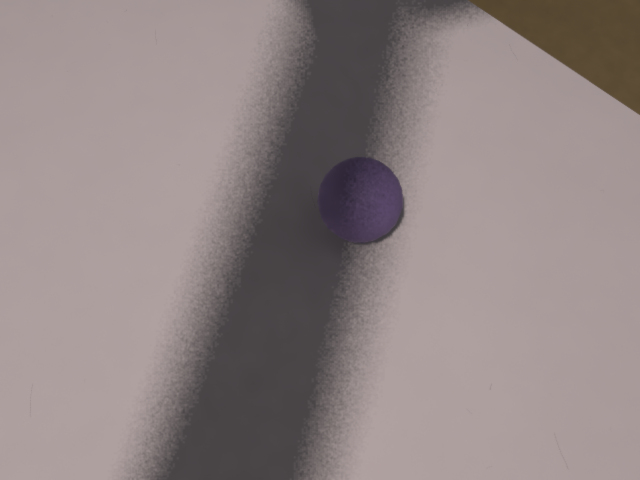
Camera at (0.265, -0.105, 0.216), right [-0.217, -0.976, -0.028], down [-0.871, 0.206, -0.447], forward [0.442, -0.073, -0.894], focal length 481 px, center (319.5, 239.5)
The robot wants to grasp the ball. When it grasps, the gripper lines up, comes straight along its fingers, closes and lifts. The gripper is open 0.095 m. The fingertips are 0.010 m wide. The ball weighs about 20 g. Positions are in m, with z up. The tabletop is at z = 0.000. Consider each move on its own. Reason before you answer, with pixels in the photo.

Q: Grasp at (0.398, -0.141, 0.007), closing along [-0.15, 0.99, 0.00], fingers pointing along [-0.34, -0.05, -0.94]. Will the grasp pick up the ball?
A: Open fingertips: (256, 211) and (426, 152)
Their height above the table: 0.007 m
Way in: clear.
The fingers overlap it by 0.013 m from their tips.
They meet a corner or a slope.
That's too steep for friction to hold.
Answer: No

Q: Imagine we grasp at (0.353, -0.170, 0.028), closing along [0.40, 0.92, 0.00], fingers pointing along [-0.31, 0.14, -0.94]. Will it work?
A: Open fingertips: (327, 209) and (545, 243)
Their height above the table: 0.028 m
Way in: a finger hits the ball at (330, 189).
Answer: No

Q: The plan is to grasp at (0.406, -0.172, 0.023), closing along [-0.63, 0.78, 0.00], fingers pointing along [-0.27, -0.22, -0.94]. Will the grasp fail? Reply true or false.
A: Open fingertips: (343, 205) and (451, 82)
Their height above the table: 0.023 m
Way in: a finger hits the ball at (334, 185).
Answer: true

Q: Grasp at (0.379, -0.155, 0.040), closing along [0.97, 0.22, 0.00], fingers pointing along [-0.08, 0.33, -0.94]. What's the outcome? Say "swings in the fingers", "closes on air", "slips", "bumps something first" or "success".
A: Open fingertips: (337, 95) and (443, 257)
Their height above the table: 0.040 m
Way in: clear.
Between the pads: nothing. They close 0.002 m short of it.
Answer: closes on air

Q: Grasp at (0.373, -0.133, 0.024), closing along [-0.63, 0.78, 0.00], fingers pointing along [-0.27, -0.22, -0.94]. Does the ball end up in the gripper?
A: Open fingertips: (273, 286) and (399, 143)
Their height above the table: 0.024 m
Way in: clear.
The fingers overlap it by 0.016 m from their tips.
Width at the pads: 0.038 m
Once gripped, the pads press on it about 10° from head-on.
Weight: about 20 g
Center of mass: (360, 200)
The pads can hold that.
Answer: Yes.

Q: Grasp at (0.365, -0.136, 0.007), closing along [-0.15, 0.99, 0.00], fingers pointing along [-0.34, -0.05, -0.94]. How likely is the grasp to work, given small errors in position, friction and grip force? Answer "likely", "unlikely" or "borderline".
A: Open fingertips: (257, 273) and (438, 207)
Their height above the table: 0.007 m
Way in: clear.
The fingers overlap it by 0.036 m from their tips.
Width at the pads: 0.039 m
Once gripped, the pads press on it about 10° from head-on.
Weight: about 20 g
Center of mass: (360, 200)
The pads can hold that.
Answer: likely

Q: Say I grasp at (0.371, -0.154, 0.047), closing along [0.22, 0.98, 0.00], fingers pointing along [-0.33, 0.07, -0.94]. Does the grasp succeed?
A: Open fingertips: (278, 177) and (506, 174)
Their height above the table: 0.047 m
Way in: clear.
Between the pads: nothing. They close 0.005 m short of it.
Answer: No

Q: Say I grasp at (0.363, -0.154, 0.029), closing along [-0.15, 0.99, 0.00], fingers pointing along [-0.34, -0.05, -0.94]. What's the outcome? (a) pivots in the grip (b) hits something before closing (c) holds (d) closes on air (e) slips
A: Open fingertips: (291, 248) and (485, 178)
Their height above the table: 0.029 m
Way in: clear.
The fingers overlap it by 0.012 m from their tips.
They meet a corner or a slope.
That's too steep for friction to hold.
Answer: e
